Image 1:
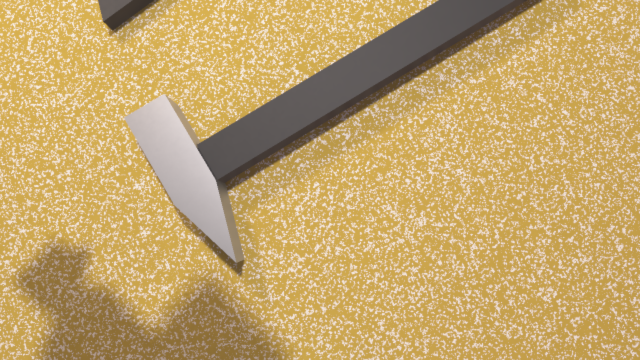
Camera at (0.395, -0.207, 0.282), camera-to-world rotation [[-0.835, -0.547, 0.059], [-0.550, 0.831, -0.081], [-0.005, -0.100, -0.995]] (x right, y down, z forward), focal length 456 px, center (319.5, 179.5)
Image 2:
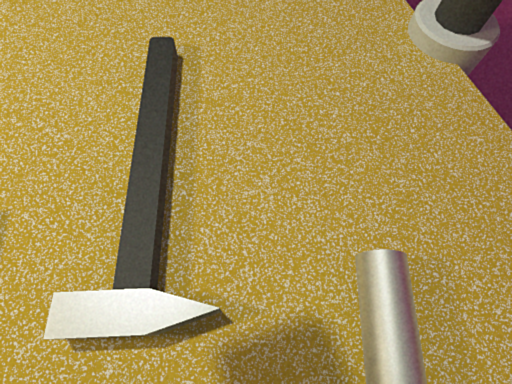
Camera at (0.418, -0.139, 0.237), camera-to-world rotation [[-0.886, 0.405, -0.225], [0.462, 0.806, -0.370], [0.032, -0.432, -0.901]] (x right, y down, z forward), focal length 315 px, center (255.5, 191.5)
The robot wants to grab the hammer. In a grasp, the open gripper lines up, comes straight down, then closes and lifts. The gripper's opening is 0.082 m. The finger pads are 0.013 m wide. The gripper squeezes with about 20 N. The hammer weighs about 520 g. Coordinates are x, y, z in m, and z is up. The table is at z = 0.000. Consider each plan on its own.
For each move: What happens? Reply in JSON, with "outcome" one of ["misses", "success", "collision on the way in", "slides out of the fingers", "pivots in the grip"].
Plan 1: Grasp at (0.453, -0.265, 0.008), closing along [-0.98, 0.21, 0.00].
{"outcome": "pivots in the grip"}
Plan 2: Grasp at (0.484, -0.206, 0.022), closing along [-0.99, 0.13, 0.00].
{"outcome": "slides out of the fingers"}
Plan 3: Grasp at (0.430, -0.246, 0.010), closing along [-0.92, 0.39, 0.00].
{"outcome": "pivots in the grip"}
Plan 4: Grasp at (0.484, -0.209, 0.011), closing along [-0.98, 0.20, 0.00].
{"outcome": "success"}
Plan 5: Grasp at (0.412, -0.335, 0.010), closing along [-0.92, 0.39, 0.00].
{"outcome": "pivots in the grip"}
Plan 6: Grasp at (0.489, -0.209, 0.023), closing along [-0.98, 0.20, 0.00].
{"outcome": "slides out of the fingers"}
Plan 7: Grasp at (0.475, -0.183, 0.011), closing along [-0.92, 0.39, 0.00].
{"outcome": "collision on the way in"}
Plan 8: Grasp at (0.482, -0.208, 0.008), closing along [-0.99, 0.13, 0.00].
{"outcome": "success"}
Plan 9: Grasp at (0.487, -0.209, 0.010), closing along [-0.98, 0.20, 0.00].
{"outcome": "success"}
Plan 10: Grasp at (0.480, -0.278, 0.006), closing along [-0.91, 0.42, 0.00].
{"outcome": "collision on the way in"}
